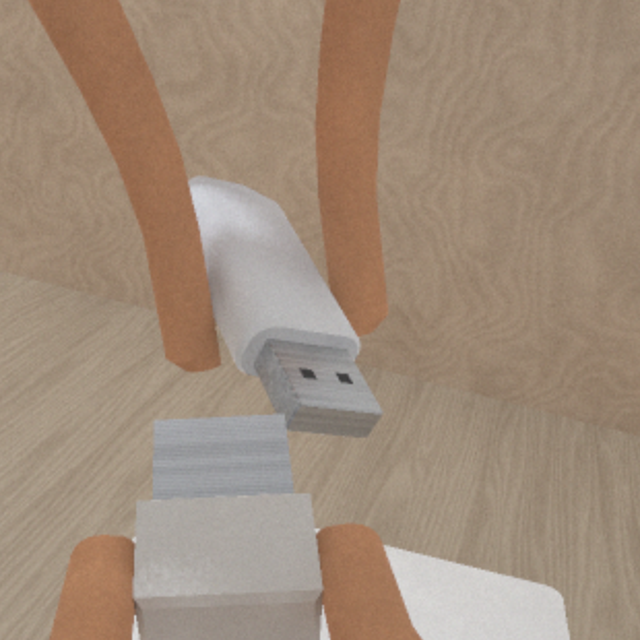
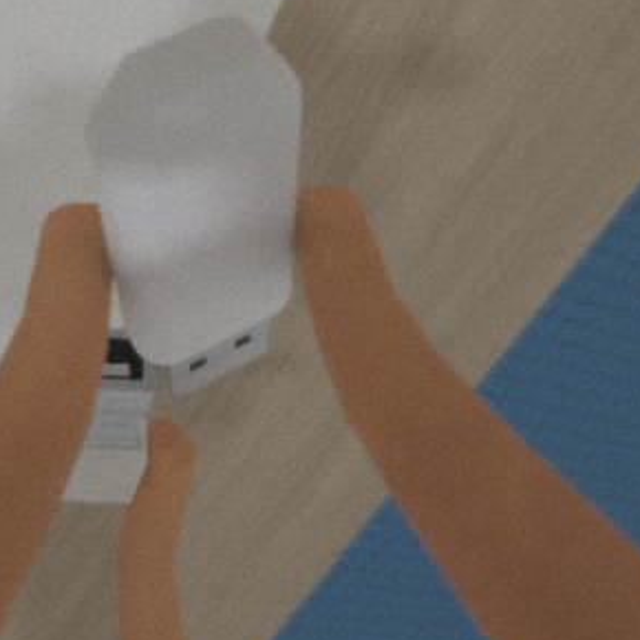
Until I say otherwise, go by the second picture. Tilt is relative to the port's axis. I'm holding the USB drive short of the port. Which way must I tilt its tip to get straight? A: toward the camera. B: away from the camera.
A

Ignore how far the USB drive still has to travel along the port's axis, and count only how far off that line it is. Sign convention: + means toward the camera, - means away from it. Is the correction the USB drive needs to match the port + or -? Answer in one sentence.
The correction is +.

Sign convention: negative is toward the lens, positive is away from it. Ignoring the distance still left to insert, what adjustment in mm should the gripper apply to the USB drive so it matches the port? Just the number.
-4.0

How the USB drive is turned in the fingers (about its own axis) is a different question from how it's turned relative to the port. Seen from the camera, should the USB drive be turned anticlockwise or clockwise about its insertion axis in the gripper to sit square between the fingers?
Clockwise

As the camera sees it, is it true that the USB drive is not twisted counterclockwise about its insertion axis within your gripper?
No

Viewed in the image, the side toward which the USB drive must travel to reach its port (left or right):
Left

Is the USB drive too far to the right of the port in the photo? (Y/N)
Y

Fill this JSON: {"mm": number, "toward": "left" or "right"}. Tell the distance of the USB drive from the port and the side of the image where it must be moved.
{"mm": 13.0, "toward": "left"}

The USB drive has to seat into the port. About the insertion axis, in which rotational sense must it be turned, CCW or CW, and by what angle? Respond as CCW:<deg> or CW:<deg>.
CW:24.8

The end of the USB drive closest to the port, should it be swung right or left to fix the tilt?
It should be swung left.
